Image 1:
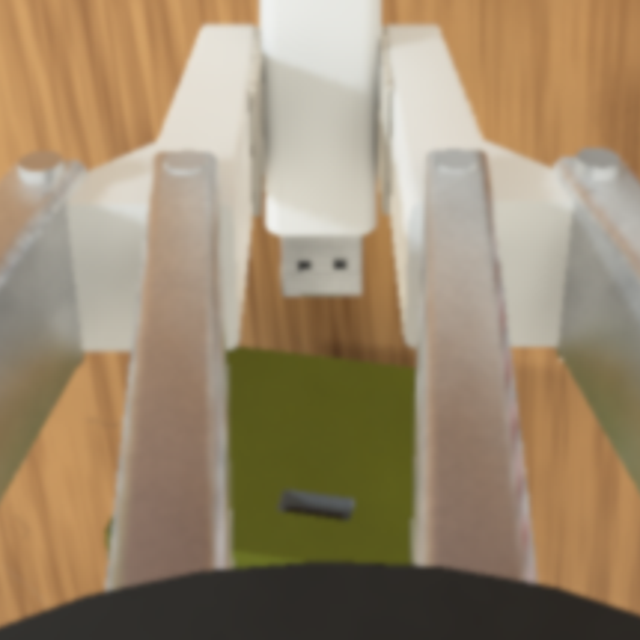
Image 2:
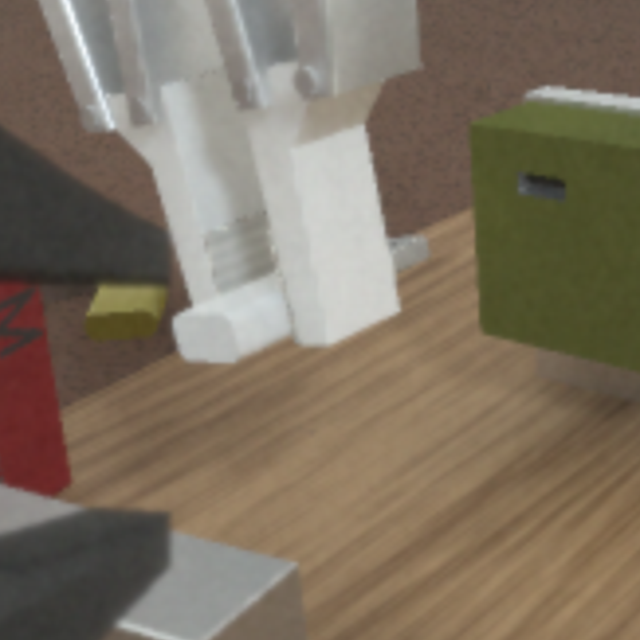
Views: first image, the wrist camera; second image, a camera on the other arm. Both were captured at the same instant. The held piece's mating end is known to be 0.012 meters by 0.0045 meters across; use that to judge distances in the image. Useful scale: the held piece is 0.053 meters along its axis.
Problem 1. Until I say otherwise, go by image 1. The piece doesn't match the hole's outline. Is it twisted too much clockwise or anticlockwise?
anticlockwise

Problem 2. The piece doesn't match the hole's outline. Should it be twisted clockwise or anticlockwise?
clockwise

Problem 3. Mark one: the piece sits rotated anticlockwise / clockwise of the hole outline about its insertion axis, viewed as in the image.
anticlockwise

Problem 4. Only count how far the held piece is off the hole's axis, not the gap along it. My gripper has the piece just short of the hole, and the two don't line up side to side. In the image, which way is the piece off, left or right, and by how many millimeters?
Right, 1.1 mm

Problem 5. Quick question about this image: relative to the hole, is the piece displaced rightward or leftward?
It's displaced rightward.

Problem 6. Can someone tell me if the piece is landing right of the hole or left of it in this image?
It's landing right of it.
